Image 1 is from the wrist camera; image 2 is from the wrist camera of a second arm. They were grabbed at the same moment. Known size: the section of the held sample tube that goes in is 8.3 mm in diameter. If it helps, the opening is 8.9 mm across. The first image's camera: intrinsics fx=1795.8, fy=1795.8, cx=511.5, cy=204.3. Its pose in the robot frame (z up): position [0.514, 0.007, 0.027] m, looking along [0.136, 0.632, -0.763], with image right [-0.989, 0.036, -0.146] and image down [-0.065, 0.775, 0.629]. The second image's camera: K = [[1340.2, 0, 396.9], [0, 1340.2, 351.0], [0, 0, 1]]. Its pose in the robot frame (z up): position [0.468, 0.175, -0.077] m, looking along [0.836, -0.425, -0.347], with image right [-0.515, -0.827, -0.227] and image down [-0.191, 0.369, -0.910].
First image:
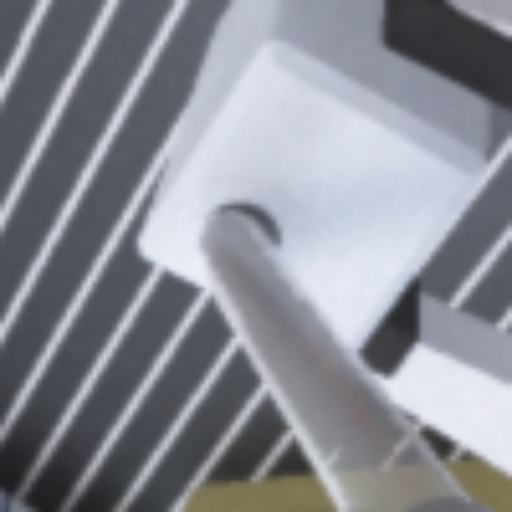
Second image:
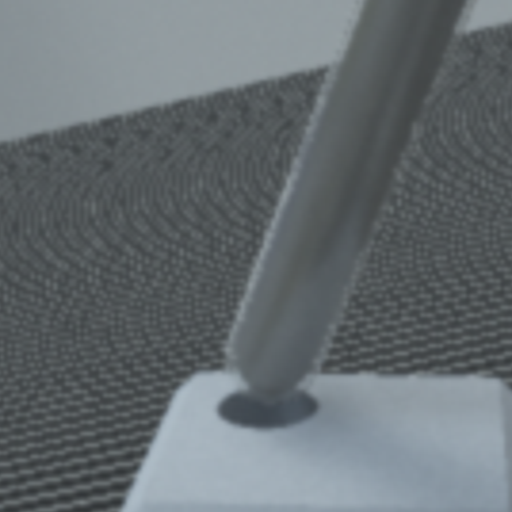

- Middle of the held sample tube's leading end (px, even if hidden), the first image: (223, 238)
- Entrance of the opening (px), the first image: (241, 236)
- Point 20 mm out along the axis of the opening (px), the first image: (215, 334)
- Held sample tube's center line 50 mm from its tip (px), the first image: (328, 394)
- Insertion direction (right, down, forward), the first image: [0.00, -0.48, 0.87]
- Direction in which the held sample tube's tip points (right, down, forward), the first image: [-0.33, -0.25, 0.91]
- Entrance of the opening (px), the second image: (267, 406)
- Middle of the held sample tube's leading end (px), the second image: (258, 392)
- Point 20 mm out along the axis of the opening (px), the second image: (258, 185)
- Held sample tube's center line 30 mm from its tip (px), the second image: (377, 95)
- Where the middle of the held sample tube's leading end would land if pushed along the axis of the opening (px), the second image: (258, 398)
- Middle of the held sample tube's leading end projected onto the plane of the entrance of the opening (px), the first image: (223, 236)
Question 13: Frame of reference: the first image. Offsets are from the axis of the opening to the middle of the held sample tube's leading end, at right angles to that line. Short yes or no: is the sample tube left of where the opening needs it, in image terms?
Yes
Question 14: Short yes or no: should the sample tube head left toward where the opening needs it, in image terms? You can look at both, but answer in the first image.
No
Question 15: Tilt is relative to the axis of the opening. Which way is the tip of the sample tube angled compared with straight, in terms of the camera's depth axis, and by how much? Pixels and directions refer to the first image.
Away from the camera, 19°
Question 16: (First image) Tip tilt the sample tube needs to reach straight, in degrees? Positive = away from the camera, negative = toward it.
-19°
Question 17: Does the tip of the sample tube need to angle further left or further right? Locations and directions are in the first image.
Further right
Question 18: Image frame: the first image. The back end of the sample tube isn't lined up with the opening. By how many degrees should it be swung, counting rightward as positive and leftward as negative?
-14°
